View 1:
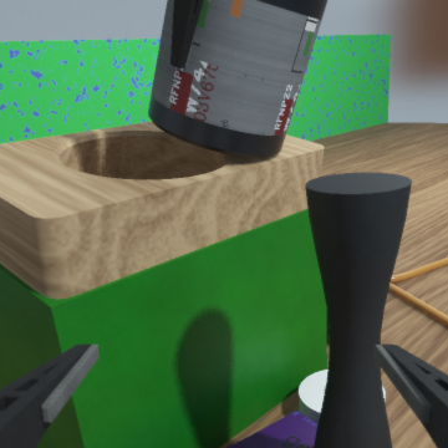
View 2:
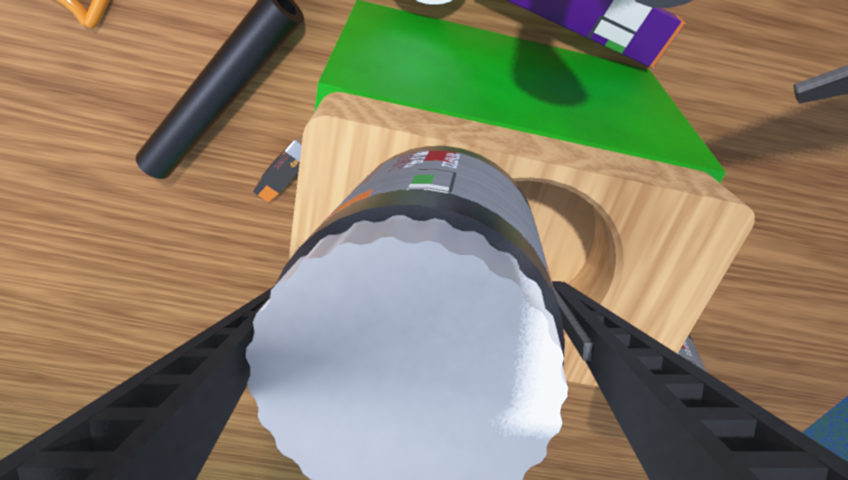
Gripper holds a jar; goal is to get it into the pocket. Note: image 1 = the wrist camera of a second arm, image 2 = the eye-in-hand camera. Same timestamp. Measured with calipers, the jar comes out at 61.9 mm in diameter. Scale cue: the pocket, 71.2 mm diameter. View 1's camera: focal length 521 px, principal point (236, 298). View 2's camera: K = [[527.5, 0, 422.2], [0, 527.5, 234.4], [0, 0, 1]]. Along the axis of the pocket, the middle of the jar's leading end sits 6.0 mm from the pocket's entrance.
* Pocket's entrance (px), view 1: (144, 151)
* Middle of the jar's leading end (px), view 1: (214, 134)
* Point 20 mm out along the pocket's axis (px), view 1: (143, 103)
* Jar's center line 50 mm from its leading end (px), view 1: (244, 12)
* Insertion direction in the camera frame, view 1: [-0.06, 0.86, 0.51]
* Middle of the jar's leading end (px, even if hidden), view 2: (439, 239)
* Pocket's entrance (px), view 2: (515, 275)
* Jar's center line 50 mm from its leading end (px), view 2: (421, 309)
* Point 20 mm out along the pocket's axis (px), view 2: (525, 310)
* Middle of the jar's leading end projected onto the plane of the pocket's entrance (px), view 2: (438, 230)
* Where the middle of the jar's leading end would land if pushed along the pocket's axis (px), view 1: (214, 147)
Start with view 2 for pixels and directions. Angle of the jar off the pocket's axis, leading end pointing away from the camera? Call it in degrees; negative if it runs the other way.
11
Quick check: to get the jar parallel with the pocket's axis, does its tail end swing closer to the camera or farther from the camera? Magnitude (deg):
Farther, 11°
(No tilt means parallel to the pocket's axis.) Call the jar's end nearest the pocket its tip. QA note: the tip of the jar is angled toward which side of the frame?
Right
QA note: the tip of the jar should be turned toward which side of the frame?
Left
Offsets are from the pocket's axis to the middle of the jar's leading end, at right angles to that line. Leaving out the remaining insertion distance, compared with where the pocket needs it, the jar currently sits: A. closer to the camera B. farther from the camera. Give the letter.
A
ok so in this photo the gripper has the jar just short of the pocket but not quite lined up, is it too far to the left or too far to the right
too far to the left
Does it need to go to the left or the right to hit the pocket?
right
